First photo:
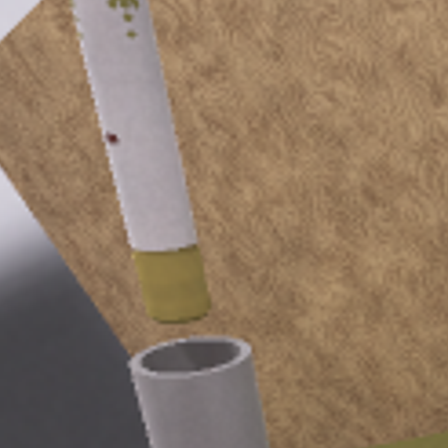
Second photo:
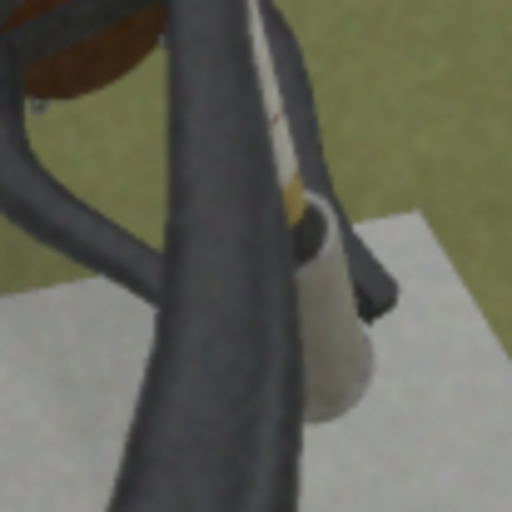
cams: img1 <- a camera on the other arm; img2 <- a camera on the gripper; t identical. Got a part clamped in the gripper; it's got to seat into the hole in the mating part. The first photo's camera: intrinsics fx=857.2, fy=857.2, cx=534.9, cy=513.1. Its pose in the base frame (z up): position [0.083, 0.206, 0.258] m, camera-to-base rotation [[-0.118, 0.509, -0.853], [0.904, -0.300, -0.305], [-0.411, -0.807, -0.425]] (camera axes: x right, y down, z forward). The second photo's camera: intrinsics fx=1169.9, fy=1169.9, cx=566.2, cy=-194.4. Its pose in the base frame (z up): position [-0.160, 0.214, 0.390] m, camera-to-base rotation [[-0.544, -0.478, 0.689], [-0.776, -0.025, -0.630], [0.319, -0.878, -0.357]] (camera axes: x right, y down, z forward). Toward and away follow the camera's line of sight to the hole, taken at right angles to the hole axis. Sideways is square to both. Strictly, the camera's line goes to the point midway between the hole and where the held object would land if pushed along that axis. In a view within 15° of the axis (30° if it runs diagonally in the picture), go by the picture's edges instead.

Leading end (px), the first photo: (181, 316)
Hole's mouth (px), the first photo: (191, 355)
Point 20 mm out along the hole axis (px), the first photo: (160, 219)
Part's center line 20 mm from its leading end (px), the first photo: (148, 173)
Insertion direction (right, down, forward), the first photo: [0.01, 0.86, 0.51]
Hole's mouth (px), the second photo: (283, 235)
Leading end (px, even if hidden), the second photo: (278, 211)
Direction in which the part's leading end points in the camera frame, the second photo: [0.02, 0.81, 0.58]
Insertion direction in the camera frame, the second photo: [0.02, 0.81, 0.58]
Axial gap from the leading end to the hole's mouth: 6.1 mm
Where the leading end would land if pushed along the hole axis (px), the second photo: (284, 234)
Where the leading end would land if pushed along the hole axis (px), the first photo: (190, 355)

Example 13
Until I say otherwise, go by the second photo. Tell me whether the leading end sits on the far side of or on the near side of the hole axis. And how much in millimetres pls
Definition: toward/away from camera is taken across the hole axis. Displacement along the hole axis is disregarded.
0.1 mm to the far side

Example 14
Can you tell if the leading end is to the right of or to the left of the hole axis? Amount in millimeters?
0.1 mm right

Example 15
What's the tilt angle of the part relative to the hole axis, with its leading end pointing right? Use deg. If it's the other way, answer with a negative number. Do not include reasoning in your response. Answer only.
0
